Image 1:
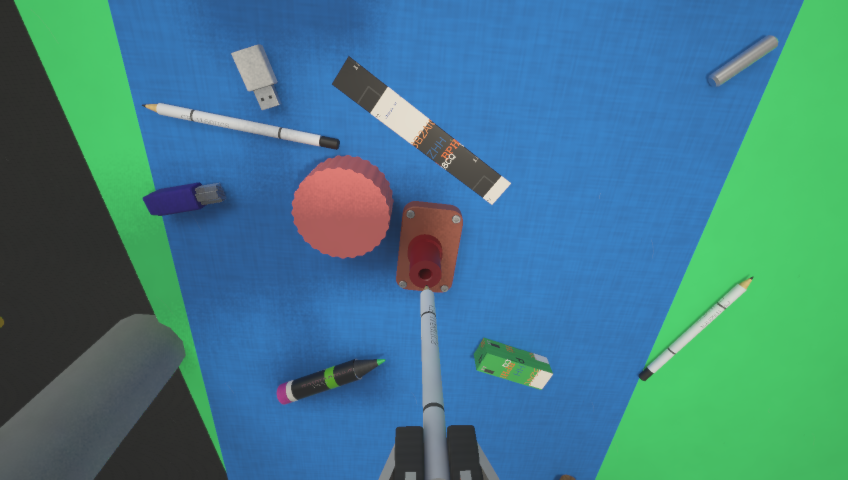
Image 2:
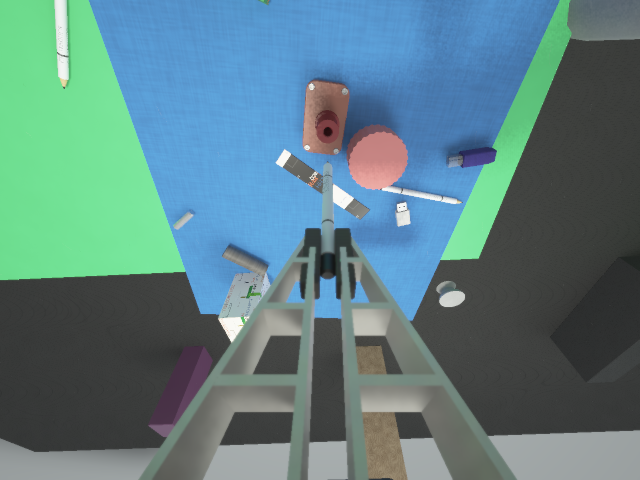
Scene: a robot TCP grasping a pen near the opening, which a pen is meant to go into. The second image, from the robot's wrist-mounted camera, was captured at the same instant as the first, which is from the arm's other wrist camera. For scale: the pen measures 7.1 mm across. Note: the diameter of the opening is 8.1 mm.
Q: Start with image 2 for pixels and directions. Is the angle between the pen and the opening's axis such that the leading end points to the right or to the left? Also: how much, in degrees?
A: right, 1°

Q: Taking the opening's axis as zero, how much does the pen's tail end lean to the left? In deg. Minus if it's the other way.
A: 1

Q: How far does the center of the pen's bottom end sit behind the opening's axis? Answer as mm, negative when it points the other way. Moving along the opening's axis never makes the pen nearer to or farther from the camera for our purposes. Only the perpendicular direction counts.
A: 14.8

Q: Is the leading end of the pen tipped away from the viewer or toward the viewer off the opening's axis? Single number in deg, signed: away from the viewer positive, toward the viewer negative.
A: -4

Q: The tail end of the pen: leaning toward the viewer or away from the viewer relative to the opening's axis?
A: away

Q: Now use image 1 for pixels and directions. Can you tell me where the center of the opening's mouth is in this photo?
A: [425, 274]

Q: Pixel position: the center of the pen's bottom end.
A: [426, 285]

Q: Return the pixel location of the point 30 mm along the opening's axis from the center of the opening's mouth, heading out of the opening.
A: [425, 302]

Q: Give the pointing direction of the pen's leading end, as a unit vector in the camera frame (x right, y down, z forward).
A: [-0.02, -0.38, 0.93]

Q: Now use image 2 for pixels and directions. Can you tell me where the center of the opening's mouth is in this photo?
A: [327, 131]

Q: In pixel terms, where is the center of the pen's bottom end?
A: [327, 161]

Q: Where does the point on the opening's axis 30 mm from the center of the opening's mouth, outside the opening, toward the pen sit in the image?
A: [328, 141]

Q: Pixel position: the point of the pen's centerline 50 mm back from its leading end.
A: [327, 192]

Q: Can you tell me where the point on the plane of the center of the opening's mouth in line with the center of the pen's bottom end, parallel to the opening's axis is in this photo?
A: [327, 148]

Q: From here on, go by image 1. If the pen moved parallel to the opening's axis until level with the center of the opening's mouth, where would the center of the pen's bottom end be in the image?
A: [426, 254]

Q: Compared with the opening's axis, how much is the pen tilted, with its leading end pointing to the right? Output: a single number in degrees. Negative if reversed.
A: -1

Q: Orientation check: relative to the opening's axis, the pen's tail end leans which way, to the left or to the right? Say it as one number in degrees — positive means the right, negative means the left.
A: 1
